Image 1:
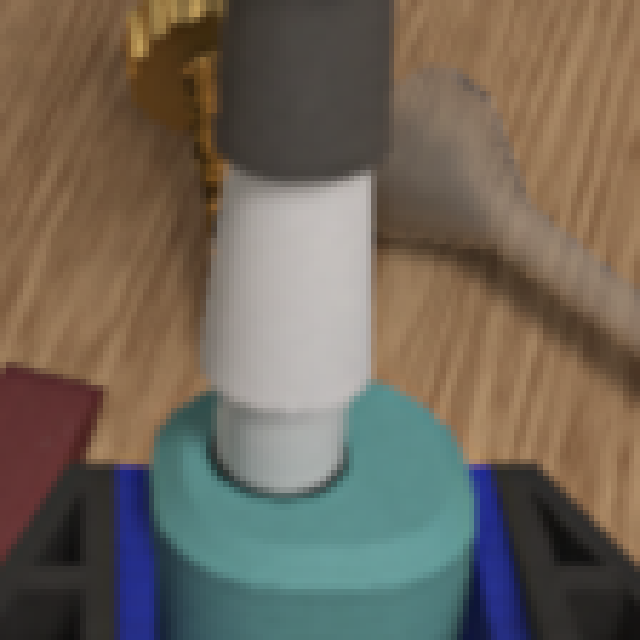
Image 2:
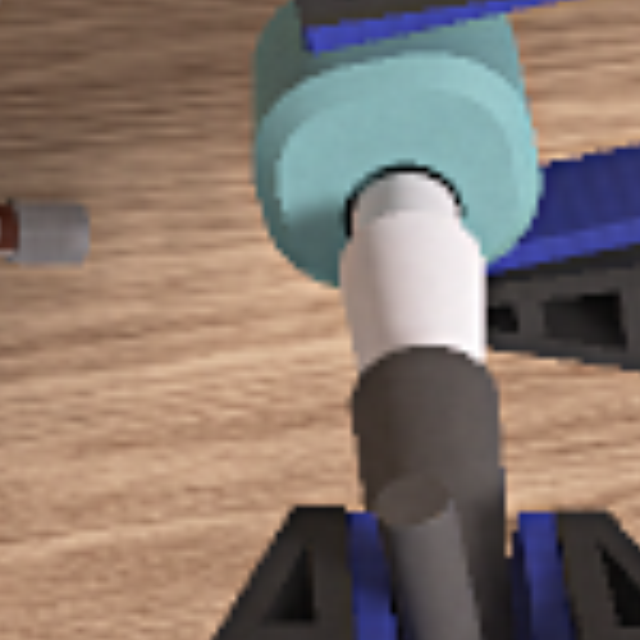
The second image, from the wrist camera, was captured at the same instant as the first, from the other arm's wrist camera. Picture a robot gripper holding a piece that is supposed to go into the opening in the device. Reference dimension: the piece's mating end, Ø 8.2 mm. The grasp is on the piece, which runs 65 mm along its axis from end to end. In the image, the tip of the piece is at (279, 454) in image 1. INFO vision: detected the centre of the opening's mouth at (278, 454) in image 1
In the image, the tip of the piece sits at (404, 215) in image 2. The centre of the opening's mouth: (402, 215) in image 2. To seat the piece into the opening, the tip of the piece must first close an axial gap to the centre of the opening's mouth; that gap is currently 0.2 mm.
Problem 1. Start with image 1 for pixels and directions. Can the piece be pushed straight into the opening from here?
Yes. It's lined up and straight, so guide it straight in.
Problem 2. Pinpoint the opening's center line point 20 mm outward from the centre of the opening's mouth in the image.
(296, 192)
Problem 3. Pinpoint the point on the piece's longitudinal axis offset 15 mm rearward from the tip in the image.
(292, 262)
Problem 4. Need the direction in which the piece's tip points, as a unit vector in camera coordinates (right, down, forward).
[0.00, 0.80, 0.61]
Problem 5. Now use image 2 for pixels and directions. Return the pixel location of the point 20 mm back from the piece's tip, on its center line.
(421, 373)
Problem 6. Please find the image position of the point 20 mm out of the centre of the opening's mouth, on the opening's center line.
(418, 371)
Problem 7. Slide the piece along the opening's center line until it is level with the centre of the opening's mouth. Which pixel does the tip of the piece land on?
(404, 214)
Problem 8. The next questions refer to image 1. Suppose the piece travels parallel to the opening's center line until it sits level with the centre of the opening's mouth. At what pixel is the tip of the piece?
(279, 456)
